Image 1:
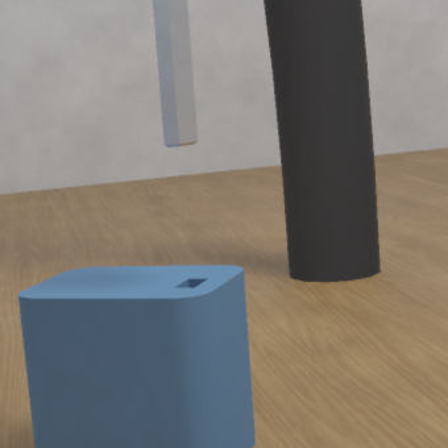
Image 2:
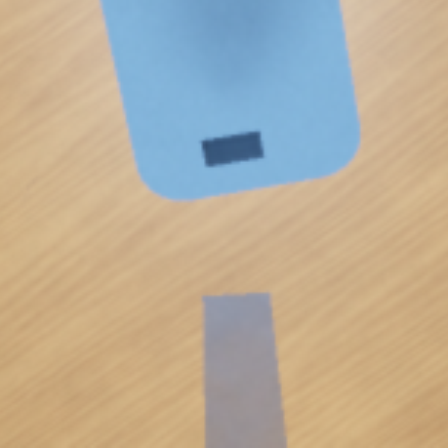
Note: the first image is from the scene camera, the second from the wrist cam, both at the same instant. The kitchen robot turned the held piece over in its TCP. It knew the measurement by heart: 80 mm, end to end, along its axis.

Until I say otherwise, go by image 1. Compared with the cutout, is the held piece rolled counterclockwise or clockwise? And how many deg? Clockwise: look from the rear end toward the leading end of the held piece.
9° clockwise
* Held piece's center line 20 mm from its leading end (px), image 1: (176, 77)
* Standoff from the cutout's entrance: 4.19 cm
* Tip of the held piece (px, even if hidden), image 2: (236, 303)
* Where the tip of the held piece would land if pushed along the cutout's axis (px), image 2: (233, 149)
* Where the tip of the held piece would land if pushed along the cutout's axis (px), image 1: (192, 282)
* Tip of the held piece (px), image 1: (181, 145)
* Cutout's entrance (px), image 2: (232, 149)
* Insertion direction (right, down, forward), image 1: [0.10, 0.97, 0.20]
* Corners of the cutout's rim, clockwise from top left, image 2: (200, 140), (259, 130), (264, 157), (206, 167)
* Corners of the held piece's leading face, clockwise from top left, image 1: (168, 147), (184, 145), (194, 144), (178, 146)
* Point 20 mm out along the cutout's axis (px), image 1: (186, 218)
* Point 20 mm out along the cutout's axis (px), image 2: (233, 213)
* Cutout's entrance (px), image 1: (191, 283)
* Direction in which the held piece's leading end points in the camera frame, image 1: [0.10, 0.98, 0.16]
